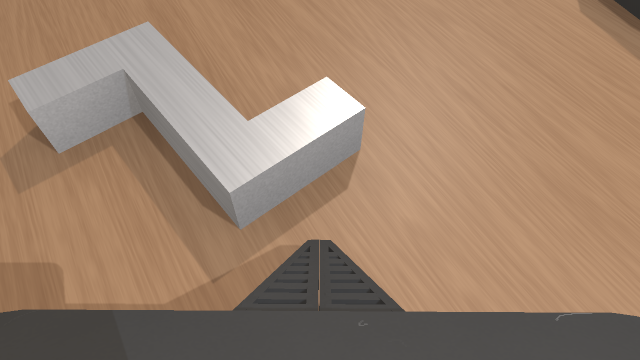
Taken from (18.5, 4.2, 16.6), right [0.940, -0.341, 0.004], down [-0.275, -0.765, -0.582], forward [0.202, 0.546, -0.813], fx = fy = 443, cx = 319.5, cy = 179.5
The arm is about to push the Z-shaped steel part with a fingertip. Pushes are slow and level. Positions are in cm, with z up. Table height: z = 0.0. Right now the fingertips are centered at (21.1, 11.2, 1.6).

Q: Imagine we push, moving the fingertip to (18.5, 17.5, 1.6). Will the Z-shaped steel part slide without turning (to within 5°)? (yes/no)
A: yes
